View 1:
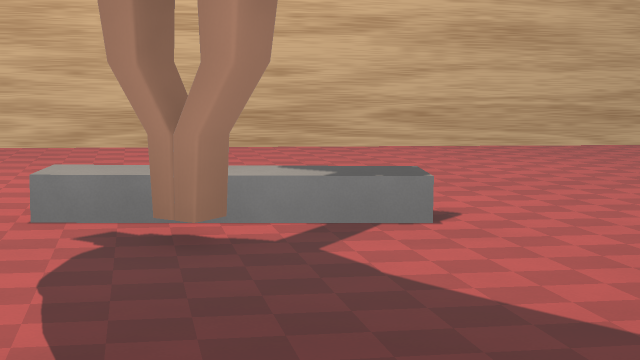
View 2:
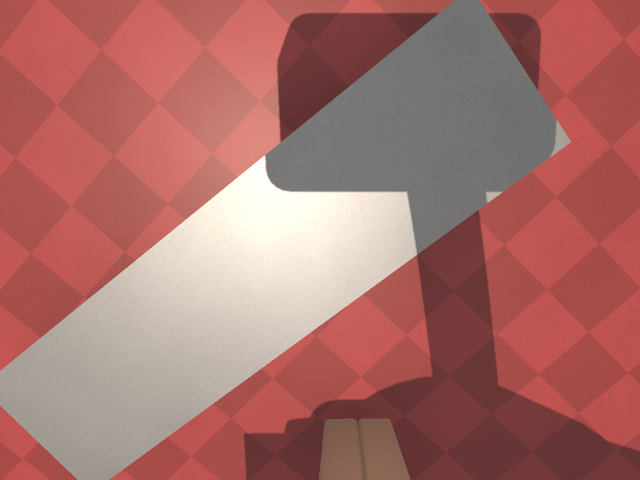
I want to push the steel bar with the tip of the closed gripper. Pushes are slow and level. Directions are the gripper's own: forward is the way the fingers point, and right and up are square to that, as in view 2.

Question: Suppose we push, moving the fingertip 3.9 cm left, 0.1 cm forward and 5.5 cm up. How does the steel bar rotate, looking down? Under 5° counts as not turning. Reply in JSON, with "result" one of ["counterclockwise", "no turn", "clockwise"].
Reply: {"result": "clockwise"}

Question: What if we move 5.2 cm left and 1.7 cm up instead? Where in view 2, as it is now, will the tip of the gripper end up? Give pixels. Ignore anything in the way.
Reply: (182, 396)

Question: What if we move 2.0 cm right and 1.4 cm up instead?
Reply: (425, 402)
